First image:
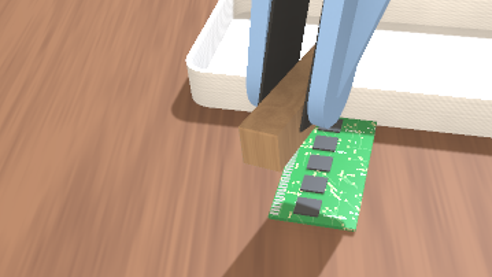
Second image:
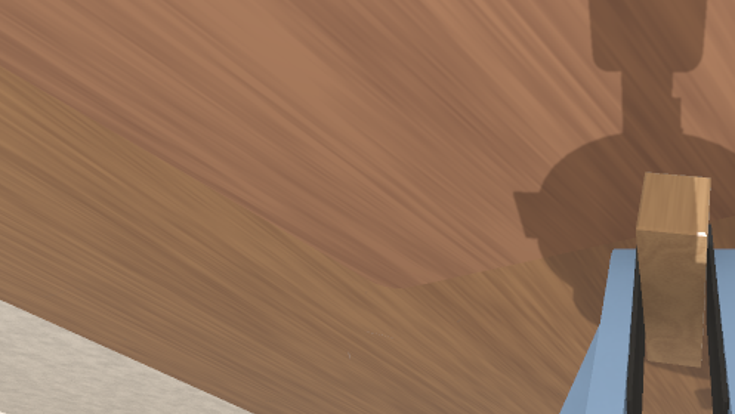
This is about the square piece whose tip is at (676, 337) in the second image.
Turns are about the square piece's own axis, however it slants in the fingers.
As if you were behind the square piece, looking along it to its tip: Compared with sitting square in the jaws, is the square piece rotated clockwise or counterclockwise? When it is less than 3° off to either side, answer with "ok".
Clockwise

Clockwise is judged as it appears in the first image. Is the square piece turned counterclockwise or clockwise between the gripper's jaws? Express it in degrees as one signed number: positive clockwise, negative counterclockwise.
-6.3

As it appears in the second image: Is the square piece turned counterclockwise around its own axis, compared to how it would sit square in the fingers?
No
